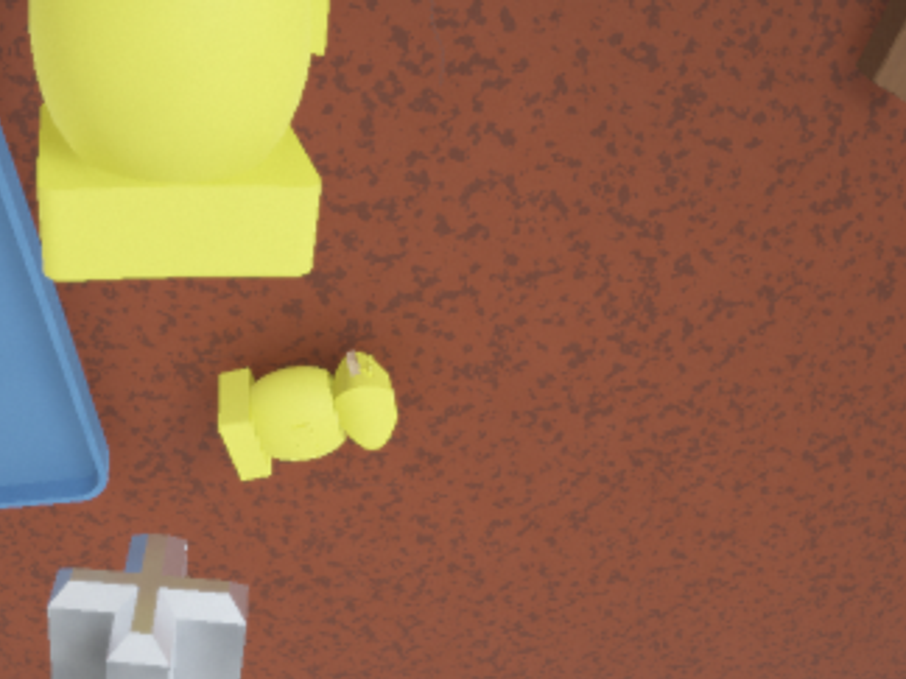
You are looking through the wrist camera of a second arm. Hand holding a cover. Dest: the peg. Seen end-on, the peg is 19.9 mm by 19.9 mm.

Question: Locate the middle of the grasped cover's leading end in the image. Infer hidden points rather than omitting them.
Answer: [168, 220]

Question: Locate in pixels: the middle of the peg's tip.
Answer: [150, 580]

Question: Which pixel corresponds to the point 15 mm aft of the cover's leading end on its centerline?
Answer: [169, 77]

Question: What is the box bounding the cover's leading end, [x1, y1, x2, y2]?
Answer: [43, 173, 314, 283]

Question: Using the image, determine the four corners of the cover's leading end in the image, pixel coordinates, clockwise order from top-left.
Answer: [46, 177], [267, 173], [314, 278], [43, 283]

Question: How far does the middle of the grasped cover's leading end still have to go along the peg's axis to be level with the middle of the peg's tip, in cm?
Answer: 3.2 cm

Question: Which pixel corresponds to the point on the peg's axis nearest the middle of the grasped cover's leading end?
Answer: [156, 283]

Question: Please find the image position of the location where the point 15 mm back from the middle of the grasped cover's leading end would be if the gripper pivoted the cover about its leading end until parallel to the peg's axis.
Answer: [170, 72]

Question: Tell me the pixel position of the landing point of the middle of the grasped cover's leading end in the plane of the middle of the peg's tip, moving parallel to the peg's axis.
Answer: [161, 485]

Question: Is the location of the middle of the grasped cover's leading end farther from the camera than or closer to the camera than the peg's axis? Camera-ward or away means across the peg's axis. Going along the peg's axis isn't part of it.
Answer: Farther

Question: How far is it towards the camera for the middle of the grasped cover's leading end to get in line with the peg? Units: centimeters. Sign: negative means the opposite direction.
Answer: 1.7

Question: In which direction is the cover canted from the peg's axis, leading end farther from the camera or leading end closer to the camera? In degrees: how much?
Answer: 8° farther

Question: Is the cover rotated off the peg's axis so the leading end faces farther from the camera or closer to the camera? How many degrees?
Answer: 8° farther

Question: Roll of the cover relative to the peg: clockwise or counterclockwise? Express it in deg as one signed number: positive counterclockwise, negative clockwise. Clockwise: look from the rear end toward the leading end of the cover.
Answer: 10

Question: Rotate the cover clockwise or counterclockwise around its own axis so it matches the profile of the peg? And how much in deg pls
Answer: 10° clockwise

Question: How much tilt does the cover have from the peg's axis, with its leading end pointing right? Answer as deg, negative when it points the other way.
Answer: 0

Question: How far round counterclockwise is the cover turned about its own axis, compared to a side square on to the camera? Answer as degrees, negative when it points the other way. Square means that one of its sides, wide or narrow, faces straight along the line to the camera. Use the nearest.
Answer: 6
